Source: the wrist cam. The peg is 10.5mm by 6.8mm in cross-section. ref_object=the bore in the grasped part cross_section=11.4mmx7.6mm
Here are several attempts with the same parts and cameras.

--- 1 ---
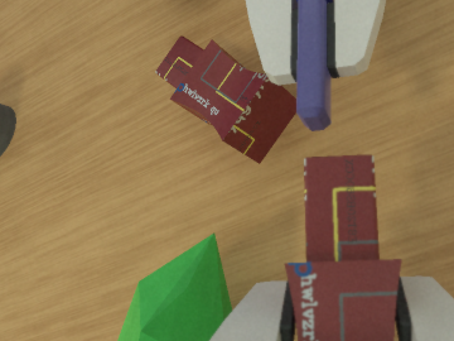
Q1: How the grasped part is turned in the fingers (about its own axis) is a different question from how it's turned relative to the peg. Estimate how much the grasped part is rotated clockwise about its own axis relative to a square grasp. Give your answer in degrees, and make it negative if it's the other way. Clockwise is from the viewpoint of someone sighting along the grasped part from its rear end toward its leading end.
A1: 0
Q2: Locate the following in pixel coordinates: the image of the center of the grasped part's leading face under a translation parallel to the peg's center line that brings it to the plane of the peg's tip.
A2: [338, 120]

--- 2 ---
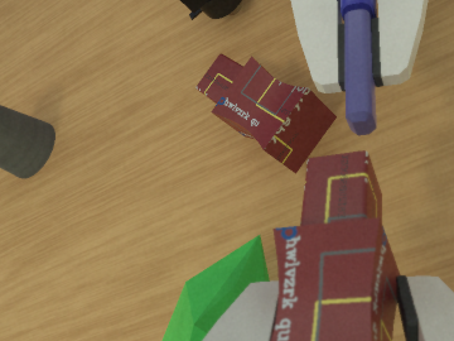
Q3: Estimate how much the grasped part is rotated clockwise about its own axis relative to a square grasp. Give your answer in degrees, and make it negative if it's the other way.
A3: -13
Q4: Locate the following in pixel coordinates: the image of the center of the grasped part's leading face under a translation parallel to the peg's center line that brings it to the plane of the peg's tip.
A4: [345, 131]

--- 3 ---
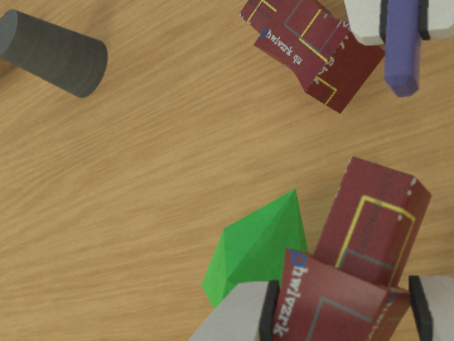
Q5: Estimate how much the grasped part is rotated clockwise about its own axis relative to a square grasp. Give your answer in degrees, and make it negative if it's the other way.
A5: -21
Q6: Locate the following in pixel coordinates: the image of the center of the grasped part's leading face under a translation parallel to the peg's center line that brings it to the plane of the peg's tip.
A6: [398, 86]

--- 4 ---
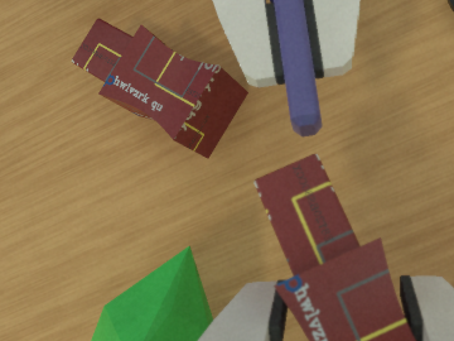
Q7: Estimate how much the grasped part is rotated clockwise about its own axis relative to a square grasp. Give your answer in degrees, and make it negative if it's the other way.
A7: 0
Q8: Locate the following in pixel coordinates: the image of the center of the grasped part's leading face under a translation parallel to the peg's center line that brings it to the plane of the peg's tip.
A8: [284, 138]

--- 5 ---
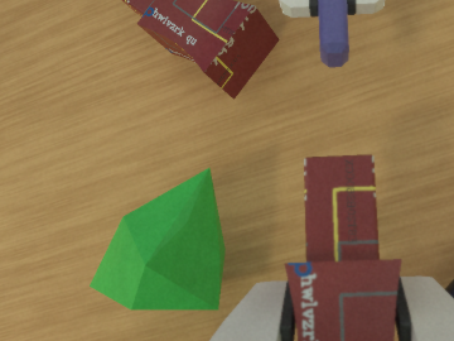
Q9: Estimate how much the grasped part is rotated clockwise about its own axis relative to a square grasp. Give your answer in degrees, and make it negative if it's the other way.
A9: 0
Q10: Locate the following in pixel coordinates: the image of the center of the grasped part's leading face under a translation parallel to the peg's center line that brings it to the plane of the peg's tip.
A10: [334, 60]

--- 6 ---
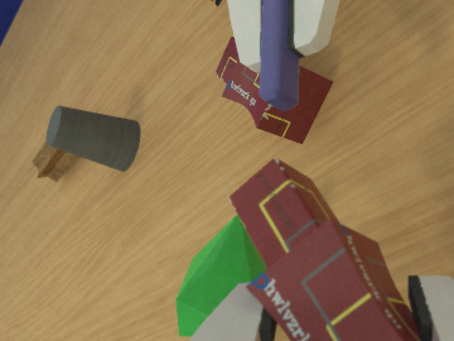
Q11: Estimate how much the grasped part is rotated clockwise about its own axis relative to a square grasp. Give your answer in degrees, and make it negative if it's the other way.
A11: -26
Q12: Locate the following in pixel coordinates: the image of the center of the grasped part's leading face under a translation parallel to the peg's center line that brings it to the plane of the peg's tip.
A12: [274, 101]

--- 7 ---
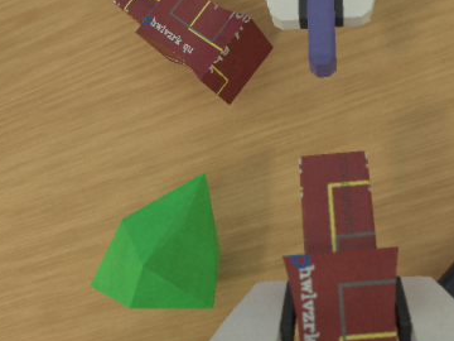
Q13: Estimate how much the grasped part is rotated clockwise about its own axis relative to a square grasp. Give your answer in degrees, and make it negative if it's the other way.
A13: -1
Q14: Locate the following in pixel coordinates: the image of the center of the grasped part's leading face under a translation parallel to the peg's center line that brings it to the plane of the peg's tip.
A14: [330, 63]
